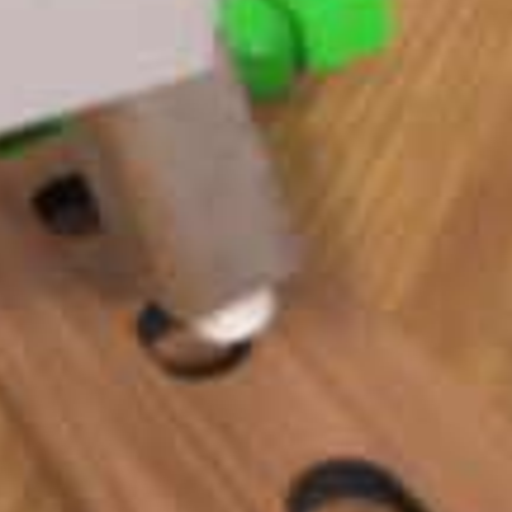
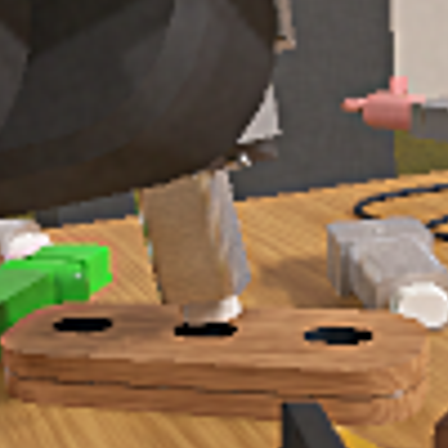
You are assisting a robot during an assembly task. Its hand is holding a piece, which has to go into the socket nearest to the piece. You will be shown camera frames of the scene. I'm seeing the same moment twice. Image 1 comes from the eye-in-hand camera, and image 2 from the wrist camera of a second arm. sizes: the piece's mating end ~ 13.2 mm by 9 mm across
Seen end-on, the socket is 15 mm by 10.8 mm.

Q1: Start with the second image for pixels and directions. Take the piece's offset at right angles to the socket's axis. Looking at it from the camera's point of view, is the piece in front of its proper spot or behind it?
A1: behind
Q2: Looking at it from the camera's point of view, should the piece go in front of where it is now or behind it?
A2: front
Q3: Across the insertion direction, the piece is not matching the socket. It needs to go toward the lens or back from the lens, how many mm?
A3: Toward the lens, 3.5 mm.
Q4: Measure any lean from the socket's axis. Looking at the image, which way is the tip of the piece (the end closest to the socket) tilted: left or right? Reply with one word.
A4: right
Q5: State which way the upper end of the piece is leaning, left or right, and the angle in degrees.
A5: Left, 9.5 degrees
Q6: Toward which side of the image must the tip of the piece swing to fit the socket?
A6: Left
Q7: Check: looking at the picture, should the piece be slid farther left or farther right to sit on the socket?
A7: Farther left
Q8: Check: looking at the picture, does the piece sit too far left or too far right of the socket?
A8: Too far right
